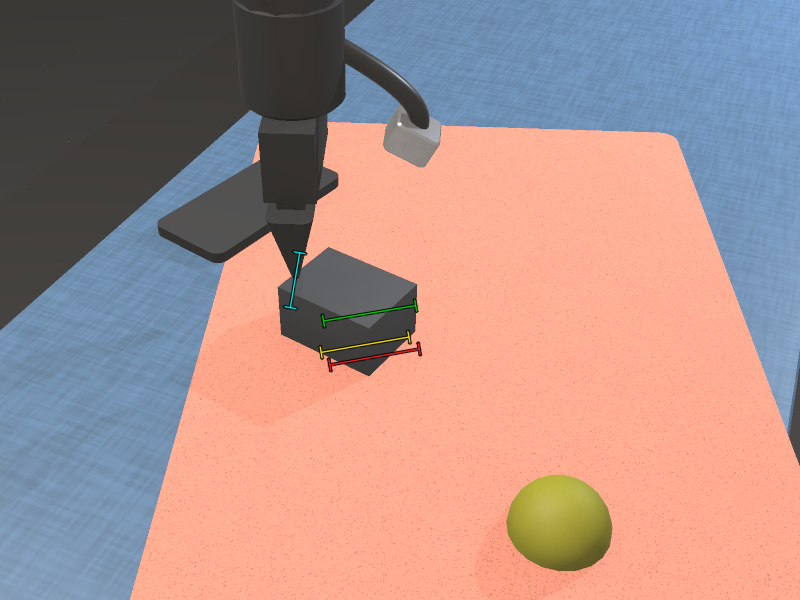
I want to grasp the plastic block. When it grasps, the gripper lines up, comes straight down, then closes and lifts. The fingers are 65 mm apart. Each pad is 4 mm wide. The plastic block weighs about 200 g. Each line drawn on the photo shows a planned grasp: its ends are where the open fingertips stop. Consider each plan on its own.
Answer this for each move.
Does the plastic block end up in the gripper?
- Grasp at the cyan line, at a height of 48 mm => No.
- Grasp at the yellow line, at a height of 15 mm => No.
